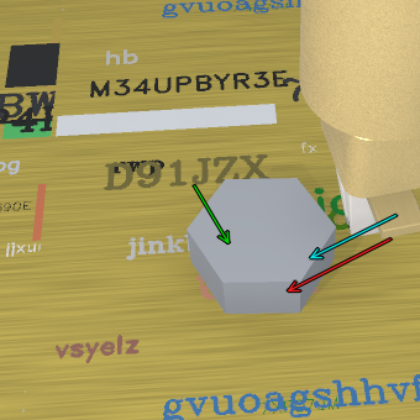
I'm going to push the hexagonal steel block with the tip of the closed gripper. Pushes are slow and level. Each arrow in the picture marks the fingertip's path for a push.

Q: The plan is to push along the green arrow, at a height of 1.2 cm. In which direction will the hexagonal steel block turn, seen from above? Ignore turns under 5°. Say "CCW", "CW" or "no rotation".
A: CCW
